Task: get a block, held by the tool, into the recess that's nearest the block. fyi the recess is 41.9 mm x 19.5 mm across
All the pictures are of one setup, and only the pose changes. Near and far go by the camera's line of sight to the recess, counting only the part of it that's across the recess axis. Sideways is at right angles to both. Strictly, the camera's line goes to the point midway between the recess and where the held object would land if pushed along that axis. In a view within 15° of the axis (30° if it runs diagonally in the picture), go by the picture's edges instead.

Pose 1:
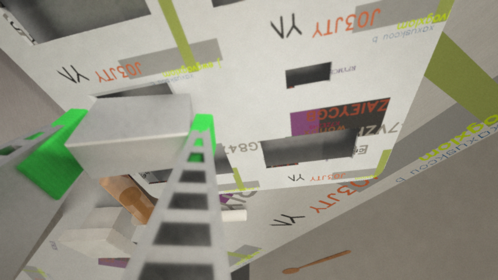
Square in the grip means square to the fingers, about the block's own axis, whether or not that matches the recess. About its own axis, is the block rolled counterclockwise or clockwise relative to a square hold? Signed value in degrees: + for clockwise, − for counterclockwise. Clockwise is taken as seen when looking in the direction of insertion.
1

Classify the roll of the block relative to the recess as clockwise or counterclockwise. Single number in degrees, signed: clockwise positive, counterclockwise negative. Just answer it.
15

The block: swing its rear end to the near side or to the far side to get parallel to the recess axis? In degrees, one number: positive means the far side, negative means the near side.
11

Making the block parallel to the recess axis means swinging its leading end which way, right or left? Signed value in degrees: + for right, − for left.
9

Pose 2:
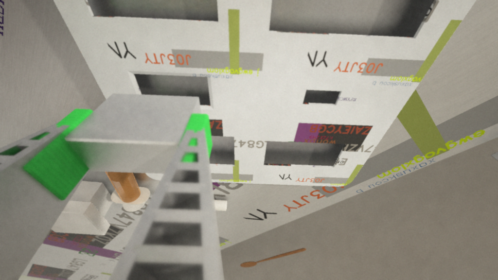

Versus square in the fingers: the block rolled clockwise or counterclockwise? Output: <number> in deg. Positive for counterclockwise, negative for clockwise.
0

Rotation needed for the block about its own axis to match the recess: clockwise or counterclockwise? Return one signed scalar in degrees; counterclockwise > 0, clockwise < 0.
0

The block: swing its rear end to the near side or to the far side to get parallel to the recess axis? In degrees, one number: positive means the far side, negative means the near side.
0

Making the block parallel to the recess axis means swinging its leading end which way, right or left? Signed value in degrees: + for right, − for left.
0

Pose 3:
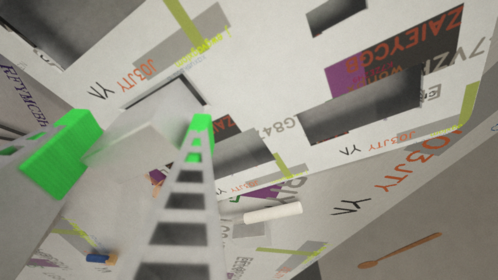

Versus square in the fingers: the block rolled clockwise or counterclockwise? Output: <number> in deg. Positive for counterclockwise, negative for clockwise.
31

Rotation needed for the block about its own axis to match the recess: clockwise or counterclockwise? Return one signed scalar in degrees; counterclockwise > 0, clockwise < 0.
0

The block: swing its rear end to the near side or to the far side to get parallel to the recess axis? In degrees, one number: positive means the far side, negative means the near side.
0

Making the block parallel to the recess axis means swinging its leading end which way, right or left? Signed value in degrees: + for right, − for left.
0

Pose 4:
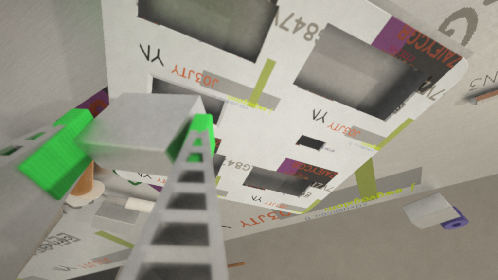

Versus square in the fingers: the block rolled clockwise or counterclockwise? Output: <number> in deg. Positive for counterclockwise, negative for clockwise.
7

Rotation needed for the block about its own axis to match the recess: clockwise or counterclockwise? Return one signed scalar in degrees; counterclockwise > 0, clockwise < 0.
-27

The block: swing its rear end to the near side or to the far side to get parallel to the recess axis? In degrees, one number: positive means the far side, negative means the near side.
-13

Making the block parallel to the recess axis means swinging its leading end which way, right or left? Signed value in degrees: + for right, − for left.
-6

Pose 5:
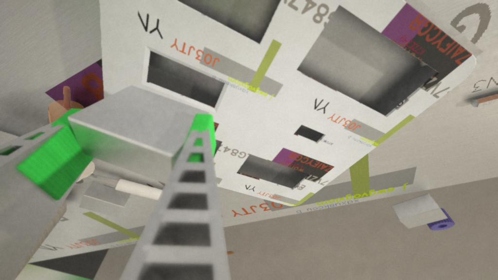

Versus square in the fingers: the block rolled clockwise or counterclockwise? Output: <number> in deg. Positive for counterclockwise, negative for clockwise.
-12

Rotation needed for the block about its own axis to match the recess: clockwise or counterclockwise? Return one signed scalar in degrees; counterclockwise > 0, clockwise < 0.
-12

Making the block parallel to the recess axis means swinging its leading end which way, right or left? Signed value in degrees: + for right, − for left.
-13

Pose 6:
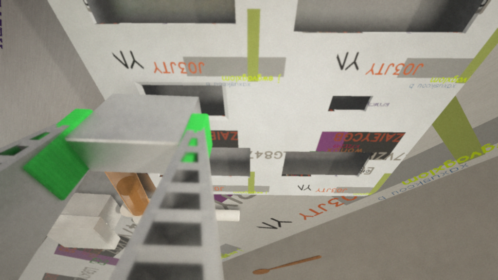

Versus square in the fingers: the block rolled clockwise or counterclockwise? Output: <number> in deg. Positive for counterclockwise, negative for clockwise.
0

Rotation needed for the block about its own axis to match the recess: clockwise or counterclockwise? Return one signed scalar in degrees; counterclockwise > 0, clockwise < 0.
2

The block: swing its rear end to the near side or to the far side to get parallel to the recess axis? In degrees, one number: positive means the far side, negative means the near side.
0

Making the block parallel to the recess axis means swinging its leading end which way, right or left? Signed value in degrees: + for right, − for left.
0

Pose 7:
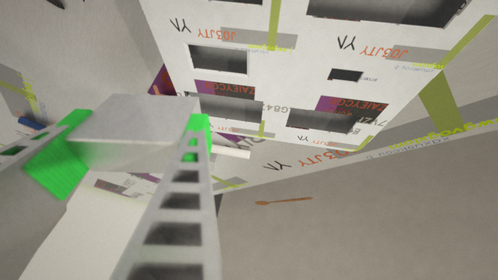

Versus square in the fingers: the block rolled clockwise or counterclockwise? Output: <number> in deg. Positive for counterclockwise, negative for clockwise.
0

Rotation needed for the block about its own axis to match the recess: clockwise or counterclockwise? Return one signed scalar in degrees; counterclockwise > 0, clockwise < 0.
0

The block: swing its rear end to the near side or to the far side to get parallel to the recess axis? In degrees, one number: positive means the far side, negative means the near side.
17

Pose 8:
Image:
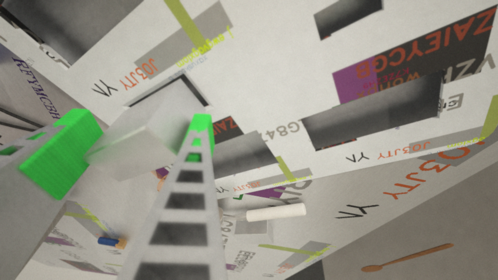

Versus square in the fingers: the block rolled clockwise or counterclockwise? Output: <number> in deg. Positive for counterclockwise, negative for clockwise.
31

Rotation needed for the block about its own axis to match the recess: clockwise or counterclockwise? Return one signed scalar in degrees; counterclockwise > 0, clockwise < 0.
0

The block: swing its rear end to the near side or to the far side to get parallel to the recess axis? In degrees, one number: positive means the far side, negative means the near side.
0

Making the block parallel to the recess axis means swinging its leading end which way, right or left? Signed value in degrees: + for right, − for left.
0
